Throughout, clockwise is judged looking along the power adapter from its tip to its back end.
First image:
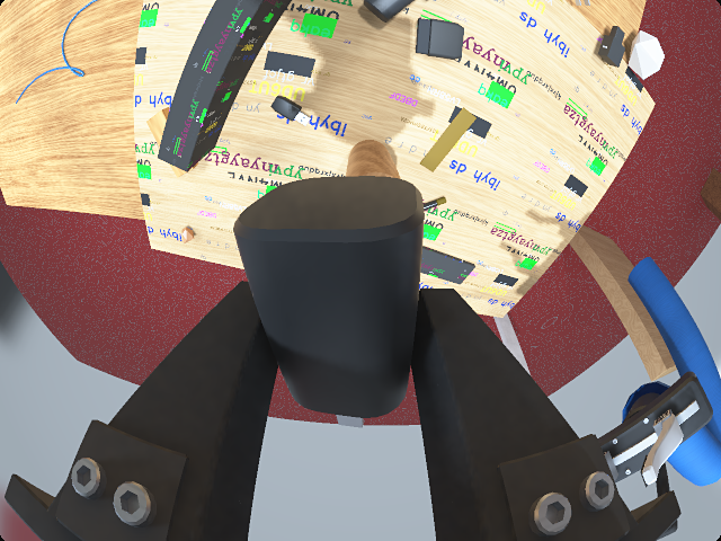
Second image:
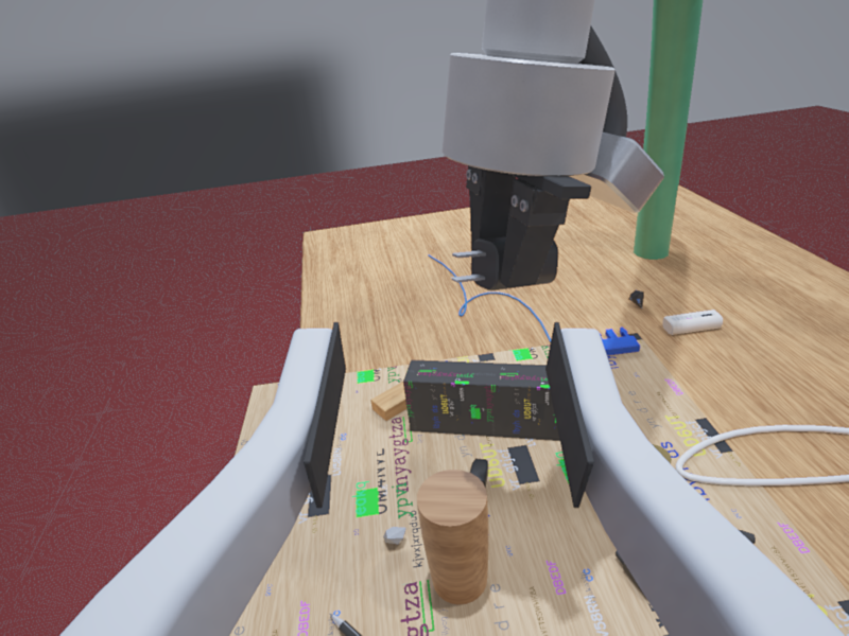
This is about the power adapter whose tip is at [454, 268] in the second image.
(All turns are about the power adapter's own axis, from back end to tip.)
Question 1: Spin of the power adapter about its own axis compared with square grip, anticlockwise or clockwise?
Anticlockwise
